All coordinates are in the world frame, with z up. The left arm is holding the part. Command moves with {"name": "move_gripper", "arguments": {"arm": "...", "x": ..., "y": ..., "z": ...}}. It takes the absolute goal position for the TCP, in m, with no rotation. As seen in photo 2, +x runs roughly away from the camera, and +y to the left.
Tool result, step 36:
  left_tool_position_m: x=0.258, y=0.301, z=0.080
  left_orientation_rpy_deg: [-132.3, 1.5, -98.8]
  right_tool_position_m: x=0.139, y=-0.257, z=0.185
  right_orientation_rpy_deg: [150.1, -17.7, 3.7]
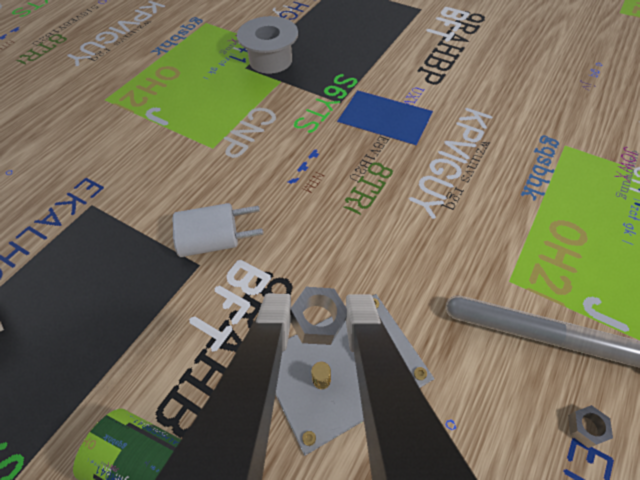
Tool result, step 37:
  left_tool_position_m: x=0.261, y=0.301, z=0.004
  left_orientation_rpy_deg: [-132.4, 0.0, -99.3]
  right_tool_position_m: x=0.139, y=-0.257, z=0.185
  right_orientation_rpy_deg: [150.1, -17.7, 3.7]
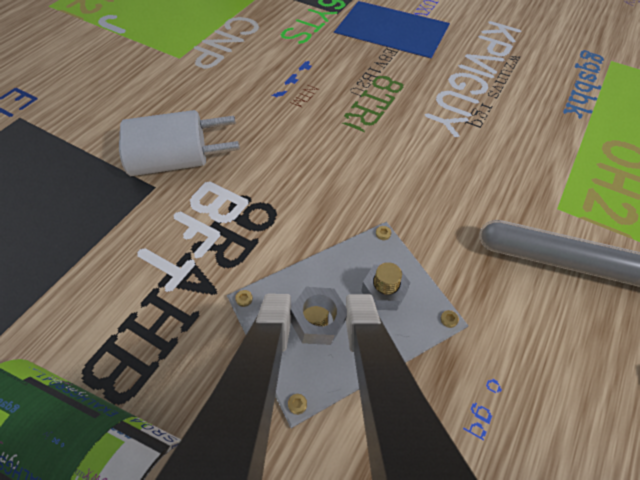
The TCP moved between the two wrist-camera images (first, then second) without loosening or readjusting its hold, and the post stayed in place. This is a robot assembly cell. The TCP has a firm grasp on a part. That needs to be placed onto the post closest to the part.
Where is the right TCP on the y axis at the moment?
-0.257

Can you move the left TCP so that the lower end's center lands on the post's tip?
{"name": "move_gripper", "arguments": {"arm": "left", "x": 0.269, "y": 0.300, "z": -0.005}}

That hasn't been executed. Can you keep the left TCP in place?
{"name": "move_gripper", "arguments": {"arm": "left", "x": 0.261, "y": 0.301, "z": 0.004}}
